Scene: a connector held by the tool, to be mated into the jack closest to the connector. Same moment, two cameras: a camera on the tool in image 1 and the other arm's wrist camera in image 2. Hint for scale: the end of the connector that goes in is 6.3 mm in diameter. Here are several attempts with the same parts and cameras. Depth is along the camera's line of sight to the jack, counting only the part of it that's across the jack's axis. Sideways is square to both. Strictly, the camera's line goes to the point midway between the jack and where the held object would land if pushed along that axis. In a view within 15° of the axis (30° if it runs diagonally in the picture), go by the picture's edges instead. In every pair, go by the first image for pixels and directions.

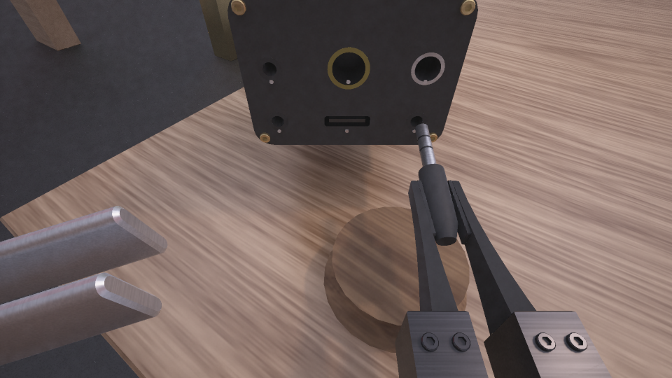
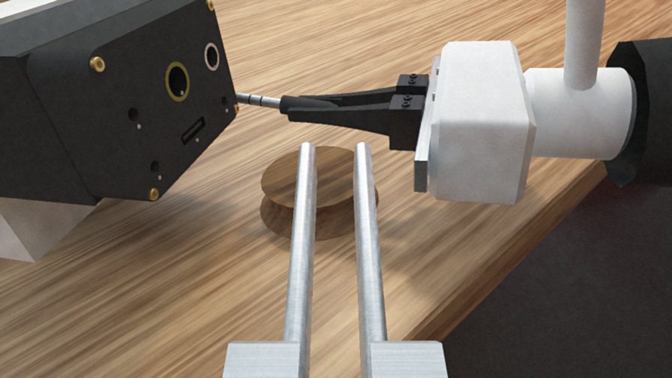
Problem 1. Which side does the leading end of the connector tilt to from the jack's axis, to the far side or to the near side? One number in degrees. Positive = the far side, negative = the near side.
-7
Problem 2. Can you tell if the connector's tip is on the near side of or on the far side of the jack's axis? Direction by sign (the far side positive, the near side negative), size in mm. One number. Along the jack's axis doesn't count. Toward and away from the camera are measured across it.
-3
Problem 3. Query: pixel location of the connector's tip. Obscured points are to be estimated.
(421, 127)
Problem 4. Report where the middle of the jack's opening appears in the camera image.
(416, 121)
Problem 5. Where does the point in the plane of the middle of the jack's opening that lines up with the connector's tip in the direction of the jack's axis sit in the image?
(417, 116)

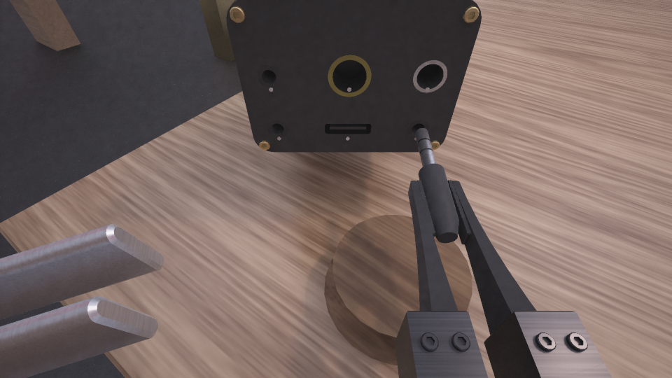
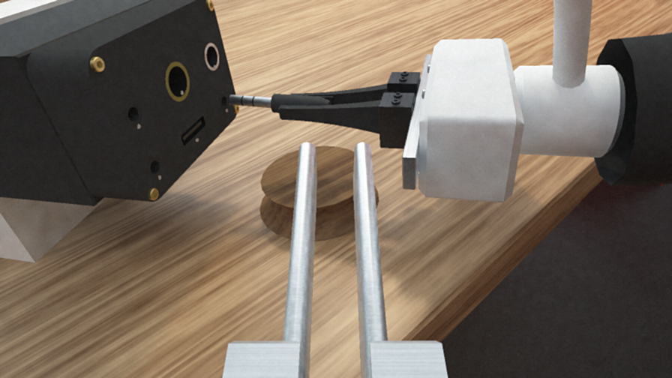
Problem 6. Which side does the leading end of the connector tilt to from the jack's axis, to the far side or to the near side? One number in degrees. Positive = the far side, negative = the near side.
-2
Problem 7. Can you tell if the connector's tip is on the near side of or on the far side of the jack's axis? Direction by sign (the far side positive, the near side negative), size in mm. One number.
-1
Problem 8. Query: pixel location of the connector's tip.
(421, 131)
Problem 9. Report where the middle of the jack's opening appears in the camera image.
(418, 128)
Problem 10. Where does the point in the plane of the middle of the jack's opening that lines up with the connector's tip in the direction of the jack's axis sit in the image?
(419, 127)

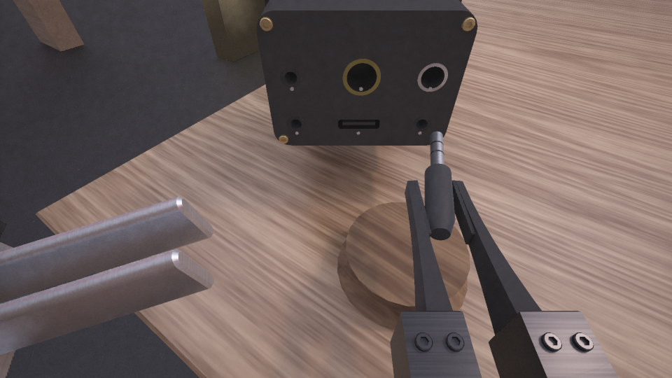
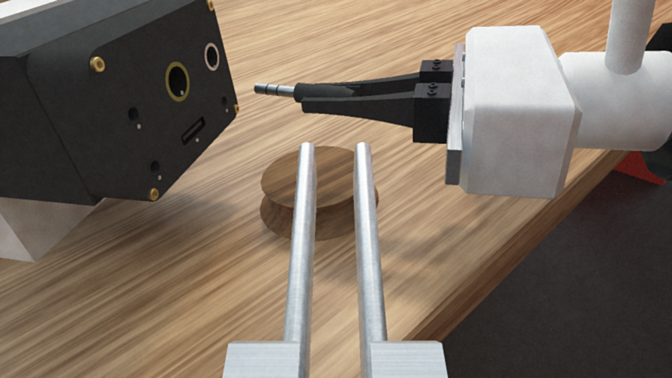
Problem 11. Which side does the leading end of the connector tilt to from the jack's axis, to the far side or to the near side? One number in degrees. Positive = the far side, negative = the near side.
6
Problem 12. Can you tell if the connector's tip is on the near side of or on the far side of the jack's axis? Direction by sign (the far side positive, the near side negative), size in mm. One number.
-7
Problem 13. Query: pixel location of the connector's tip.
(436, 135)
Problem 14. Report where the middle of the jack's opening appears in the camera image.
(421, 124)
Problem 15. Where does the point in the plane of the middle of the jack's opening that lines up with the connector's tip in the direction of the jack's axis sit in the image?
(427, 111)

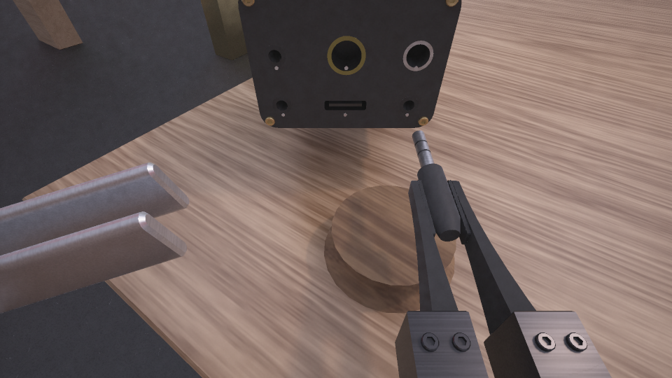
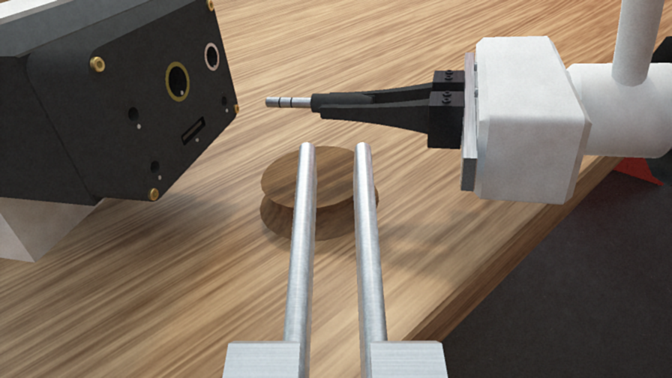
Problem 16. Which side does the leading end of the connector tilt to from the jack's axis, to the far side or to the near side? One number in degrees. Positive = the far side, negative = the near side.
0
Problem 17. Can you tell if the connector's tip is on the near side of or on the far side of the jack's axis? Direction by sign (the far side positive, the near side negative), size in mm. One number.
0
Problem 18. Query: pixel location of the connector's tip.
(417, 134)
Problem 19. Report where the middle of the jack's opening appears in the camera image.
(408, 105)
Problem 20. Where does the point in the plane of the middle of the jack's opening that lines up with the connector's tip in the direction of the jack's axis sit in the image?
(408, 105)

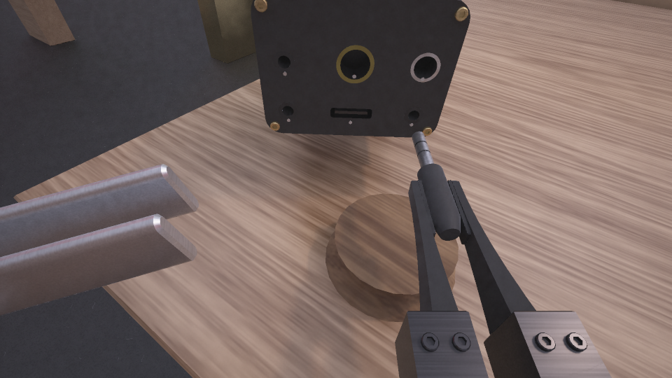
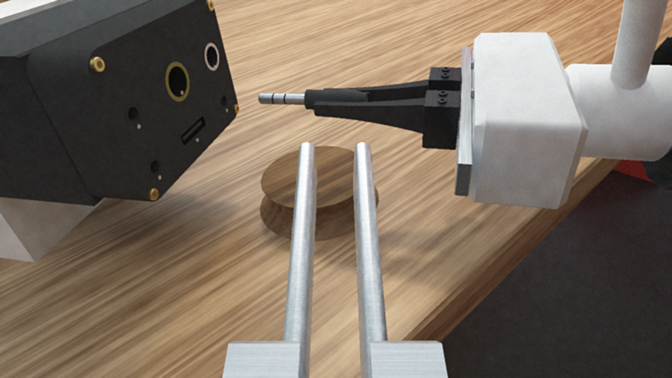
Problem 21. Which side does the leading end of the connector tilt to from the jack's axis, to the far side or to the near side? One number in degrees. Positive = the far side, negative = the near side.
0
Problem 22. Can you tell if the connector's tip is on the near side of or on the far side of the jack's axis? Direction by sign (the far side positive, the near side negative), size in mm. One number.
-5
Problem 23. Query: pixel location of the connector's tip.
(417, 135)
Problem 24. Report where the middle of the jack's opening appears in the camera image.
(413, 115)
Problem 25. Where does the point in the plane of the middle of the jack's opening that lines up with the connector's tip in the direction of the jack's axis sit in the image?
(409, 109)

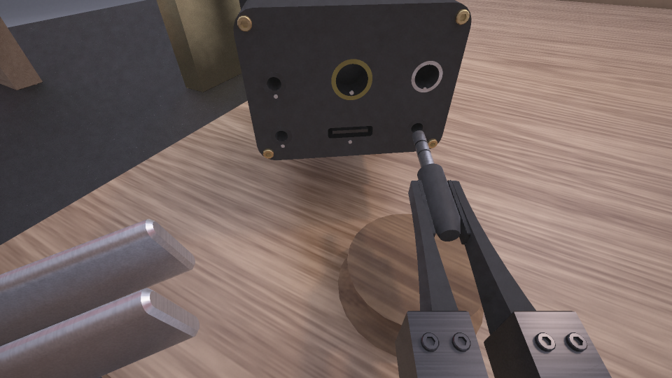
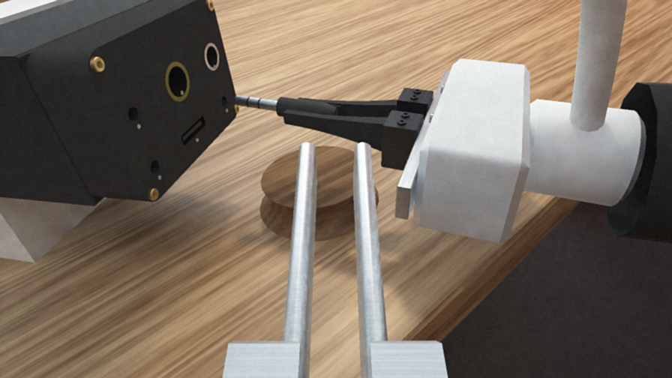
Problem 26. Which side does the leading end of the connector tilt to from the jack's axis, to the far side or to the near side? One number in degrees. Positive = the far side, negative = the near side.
0
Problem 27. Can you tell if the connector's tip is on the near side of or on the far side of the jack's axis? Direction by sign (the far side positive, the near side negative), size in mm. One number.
-4
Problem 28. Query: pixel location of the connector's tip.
(417, 134)
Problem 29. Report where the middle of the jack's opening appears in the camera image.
(417, 128)
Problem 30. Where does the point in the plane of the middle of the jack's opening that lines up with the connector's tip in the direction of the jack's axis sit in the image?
(412, 124)
